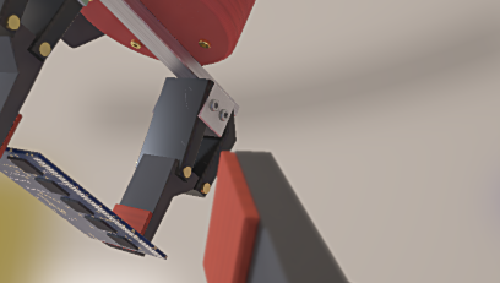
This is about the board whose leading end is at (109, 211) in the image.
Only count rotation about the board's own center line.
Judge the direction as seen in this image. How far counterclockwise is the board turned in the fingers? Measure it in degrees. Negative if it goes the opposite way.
-2.7
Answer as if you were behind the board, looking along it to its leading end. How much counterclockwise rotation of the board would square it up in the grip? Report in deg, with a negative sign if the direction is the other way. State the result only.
-2.7
